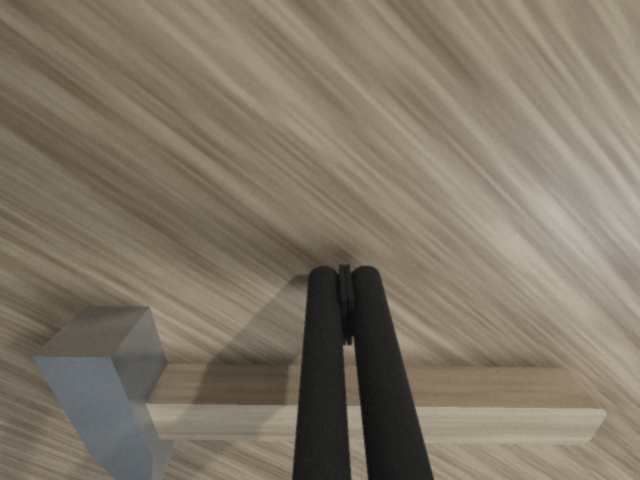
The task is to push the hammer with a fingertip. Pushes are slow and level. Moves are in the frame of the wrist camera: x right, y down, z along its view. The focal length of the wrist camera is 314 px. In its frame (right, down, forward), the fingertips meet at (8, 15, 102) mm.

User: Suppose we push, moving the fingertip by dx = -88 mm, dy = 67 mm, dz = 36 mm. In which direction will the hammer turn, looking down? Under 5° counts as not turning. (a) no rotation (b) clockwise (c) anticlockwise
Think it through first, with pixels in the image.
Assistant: The push goes from (343, 286) to (137, 425).
In the image, it goes mostly left.
The center of mass is at (154, 402). Projected to the push's height, it's at (160, 390).
The push's line passes below the center of mass.
Pushing left, below the center of mass, turns it clockwise.
Answer: b
